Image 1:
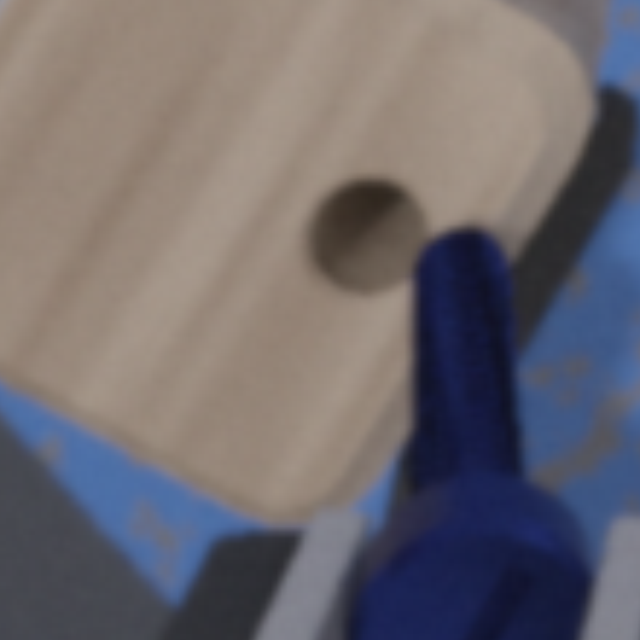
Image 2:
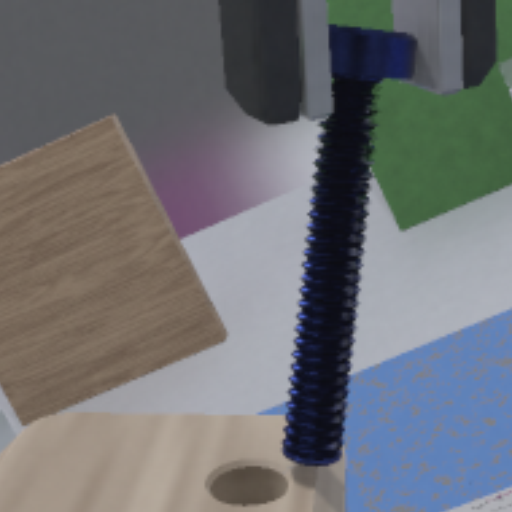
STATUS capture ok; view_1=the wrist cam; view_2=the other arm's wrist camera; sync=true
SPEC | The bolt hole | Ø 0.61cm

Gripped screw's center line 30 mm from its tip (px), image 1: [472, 591]
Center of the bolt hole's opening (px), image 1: [368, 240]

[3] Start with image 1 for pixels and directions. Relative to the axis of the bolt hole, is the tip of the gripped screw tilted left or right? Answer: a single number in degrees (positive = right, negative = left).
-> -7.1
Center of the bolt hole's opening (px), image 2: [249, 481]
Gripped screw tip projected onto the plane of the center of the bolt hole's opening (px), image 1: [463, 258]
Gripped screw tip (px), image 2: [311, 455]

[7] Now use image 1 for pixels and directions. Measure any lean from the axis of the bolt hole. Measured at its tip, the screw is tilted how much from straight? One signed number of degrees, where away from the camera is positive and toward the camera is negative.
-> +5.4°

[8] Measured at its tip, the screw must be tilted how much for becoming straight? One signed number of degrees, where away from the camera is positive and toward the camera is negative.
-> -5.4°
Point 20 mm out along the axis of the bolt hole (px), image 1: [286, 454]
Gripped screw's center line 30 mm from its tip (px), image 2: [353, 80]
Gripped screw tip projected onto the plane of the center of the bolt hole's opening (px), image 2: [311, 471]
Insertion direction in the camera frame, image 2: [-0.01, 0.99, 0.14]
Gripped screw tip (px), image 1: [460, 271]
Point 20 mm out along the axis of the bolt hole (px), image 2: [248, 234]
